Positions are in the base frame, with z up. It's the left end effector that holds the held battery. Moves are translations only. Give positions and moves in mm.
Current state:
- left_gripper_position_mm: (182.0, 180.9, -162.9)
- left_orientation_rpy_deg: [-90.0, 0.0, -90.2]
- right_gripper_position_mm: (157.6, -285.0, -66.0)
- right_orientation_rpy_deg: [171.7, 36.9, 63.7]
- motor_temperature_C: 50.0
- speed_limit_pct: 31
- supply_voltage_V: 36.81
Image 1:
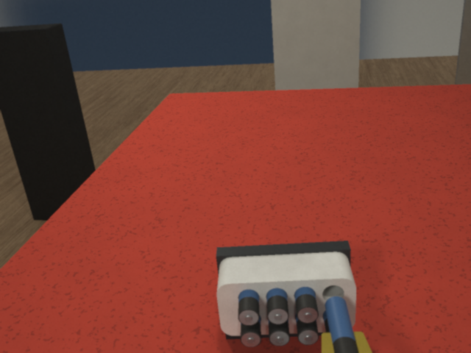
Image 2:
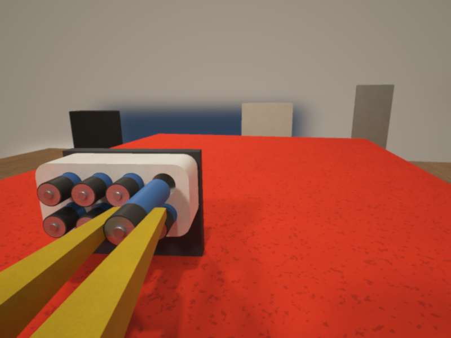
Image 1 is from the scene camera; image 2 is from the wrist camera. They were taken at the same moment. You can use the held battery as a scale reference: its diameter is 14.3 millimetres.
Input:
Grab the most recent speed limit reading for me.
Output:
31%

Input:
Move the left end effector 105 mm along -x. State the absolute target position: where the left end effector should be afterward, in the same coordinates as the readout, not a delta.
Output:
(77.0, 180.9, -162.9)
